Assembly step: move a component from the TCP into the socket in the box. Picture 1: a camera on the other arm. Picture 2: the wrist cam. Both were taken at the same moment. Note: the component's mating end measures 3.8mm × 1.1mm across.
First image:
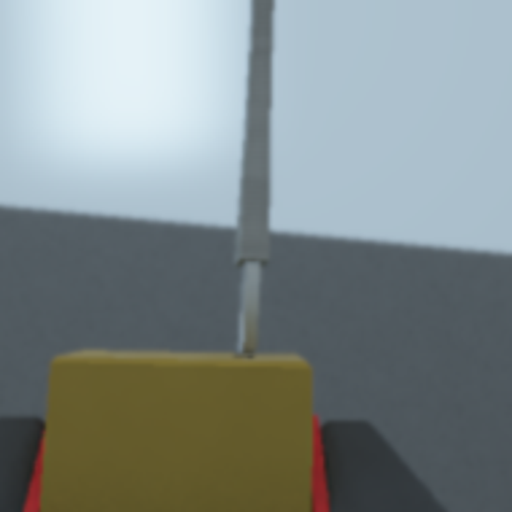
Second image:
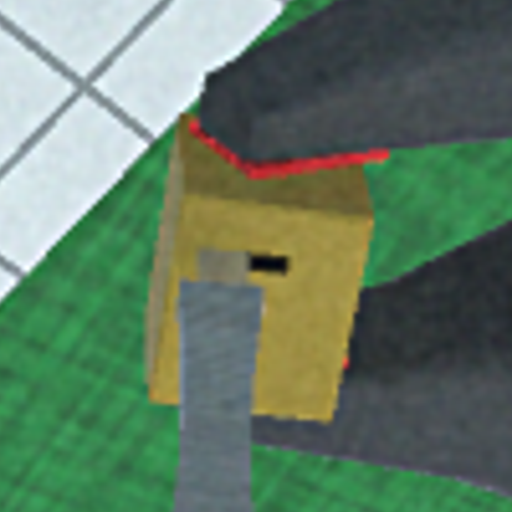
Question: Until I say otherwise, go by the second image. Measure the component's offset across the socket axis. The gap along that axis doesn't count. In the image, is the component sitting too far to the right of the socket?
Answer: No

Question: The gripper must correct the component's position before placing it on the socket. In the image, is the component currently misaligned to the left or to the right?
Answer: To the left

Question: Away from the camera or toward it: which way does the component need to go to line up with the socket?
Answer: away

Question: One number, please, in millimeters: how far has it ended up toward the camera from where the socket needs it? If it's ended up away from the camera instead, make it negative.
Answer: +1.1 mm

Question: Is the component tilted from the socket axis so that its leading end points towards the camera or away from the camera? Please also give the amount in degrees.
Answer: Away, 2°

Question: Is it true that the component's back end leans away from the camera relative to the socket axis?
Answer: No

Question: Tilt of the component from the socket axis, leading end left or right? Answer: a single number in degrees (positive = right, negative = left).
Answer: 3

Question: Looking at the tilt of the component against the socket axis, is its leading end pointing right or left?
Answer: Right
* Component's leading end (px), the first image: [247, 351]
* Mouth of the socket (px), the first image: [243, 356]
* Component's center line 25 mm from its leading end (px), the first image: [260, 57]
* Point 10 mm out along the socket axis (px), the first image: [246, 227]
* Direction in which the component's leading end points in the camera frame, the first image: [-0.04, 0.94, -0.33]
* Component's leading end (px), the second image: [222, 256]
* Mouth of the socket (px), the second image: [261, 263]
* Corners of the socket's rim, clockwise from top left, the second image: [235, 250], [290, 257], [286, 275], [231, 268]
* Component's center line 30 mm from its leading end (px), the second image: [214, 457]
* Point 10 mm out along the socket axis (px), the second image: [268, 326]
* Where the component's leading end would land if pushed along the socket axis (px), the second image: [222, 254]
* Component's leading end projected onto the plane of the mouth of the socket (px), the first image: [247, 355]

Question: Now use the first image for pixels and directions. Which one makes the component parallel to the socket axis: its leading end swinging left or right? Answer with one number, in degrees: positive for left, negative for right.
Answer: -1
